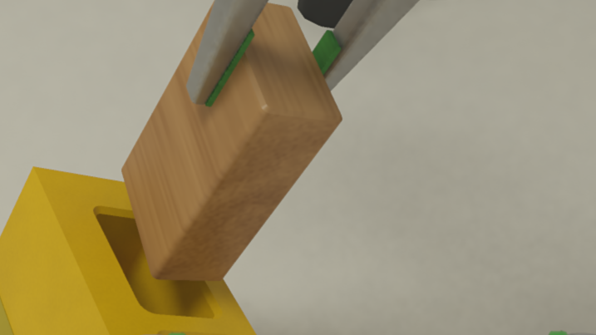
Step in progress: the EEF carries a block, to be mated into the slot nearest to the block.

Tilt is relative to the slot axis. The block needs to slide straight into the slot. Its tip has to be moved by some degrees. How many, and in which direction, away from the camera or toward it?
15 degrees, toward the camera.
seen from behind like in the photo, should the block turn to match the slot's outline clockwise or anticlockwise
anticlockwise
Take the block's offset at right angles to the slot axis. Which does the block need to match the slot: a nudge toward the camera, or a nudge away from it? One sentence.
It needs a nudge toward the camera.
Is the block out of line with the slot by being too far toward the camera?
No
